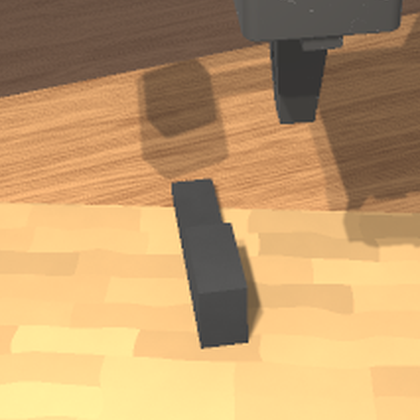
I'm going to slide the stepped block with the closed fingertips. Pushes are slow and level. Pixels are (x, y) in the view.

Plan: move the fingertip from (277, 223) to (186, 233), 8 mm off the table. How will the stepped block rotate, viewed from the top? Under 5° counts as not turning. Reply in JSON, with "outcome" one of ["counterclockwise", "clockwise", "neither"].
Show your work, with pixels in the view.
In the view, it goes mostly left.
The center of mass is at (211, 265). Projected to the push's height, it's at (211, 276).
The push's line passes above the center of mass.
Pushing left, above the center of mass, turns it counterclockwise.
Answer: {"outcome": "counterclockwise"}
